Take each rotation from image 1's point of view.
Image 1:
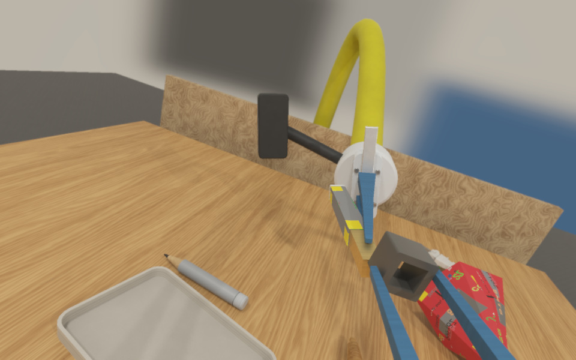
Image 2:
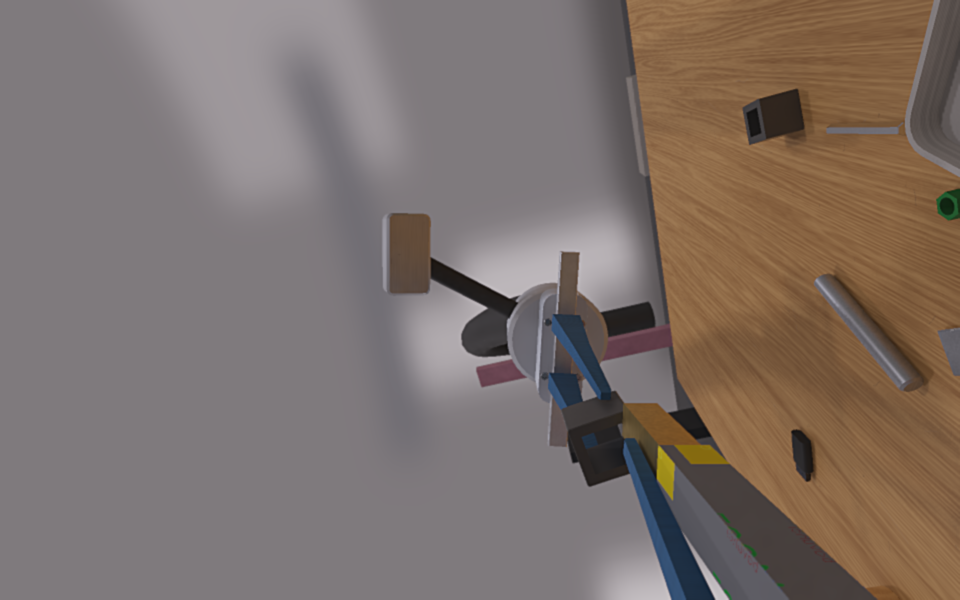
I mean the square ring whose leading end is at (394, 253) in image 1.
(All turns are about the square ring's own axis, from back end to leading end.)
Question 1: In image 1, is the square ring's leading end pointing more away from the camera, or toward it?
Away
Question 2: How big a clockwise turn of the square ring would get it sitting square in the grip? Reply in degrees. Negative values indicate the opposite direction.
-23
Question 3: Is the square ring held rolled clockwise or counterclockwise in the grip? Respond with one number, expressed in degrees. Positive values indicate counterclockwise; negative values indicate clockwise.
-23
